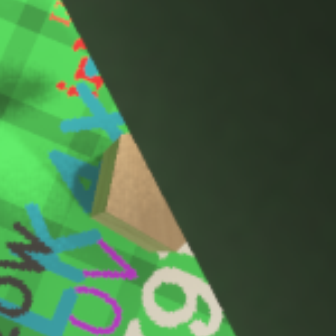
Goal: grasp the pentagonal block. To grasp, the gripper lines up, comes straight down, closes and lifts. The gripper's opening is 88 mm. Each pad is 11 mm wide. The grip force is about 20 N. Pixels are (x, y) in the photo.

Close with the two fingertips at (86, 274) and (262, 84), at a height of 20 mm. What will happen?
It's held firmly, and lifts cleanly.
